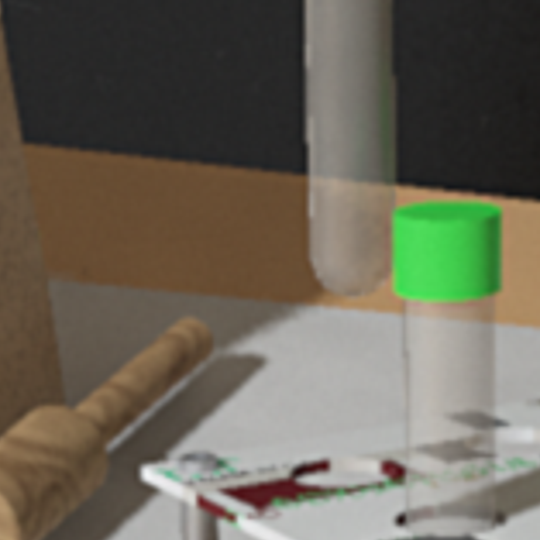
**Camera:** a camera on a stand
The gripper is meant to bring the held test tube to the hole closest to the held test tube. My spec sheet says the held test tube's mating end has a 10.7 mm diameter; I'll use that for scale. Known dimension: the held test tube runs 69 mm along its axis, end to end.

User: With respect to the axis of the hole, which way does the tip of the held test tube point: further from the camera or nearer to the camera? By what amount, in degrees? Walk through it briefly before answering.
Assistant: If it were straight, the held test tube would be seen about 78° from end-on
It's seen about 78° from end-on
Its back end leans 78 - 78 = 0°
=> 0°

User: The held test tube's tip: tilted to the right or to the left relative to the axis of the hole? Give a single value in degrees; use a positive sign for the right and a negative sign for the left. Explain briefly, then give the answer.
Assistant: Tip at [354, 295]
30 mm back along its center line: [349, 58]
If it were straight, that would be at [349, 58]
The difference has a component of 0.0 px to the right
At about 8.07 px/mm, that's 0.0 / 8.07 = 0.0 mm
Its back end leans asin(0.0 / 30) = 0° that way
=> 0
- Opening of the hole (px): [342, 472]
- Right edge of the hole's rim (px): [396, 470]
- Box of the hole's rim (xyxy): [289, 458, 396, 486]
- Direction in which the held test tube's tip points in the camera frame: [0.05, 0.95, 0.30]
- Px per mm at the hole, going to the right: 7.8
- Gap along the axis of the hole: 23.0 mm
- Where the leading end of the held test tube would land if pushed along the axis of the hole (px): [357, 469]
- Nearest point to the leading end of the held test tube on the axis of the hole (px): [339, 297]
